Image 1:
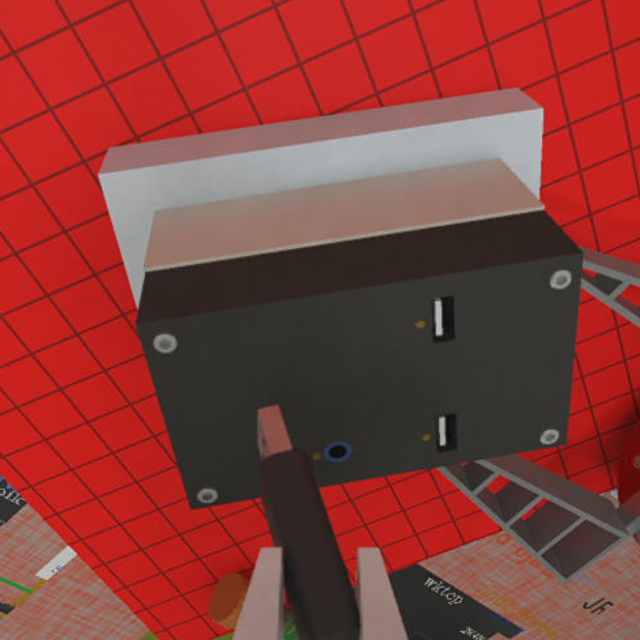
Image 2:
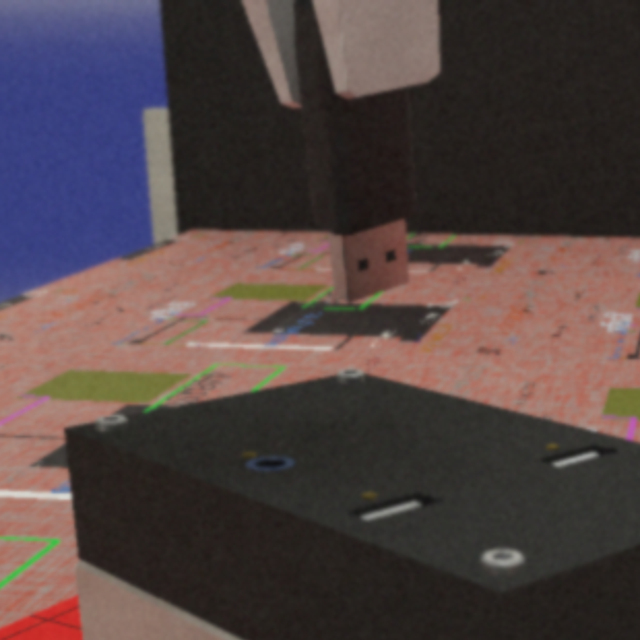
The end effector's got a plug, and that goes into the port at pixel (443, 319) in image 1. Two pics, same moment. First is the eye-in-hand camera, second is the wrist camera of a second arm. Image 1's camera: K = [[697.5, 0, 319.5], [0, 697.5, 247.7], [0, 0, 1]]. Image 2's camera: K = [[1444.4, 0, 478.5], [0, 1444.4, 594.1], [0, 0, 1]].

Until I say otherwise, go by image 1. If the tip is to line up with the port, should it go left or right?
Right
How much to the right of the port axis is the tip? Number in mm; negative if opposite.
-43
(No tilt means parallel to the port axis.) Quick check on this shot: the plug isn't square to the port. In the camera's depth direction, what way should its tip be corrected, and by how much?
Away from the camera, 13.0°
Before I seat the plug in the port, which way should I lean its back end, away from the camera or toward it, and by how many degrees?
Toward the camera, by 13.0 degrees.
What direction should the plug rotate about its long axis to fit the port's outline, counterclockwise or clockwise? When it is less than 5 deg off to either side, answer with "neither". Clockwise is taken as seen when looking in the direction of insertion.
Counterclockwise
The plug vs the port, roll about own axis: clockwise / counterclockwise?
Clockwise
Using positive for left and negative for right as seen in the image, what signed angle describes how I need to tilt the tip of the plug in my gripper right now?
-7.8°
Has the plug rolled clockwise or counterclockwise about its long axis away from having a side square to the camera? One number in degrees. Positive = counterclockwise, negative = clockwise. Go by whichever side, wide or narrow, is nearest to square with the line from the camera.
-10.0
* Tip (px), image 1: (267, 424)
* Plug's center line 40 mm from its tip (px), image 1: (326, 618)
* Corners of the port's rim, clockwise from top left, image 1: (431, 298), (454, 295), (454, 339), (433, 343)
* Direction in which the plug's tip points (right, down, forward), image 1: [-0.30, -0.62, 0.73]
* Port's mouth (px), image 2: (578, 455)
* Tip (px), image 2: (372, 289)
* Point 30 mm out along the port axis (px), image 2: (583, 251)
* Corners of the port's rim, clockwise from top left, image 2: (536, 460), (594, 444), (620, 451), (562, 467)
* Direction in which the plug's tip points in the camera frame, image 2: [0.04, 0.81, 0.59]
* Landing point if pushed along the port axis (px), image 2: (375, 410)
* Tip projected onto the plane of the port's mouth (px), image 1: (263, 363)
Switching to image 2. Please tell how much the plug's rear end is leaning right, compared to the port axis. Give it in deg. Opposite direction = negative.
-2.3
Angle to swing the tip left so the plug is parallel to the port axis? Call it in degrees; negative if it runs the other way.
2.3
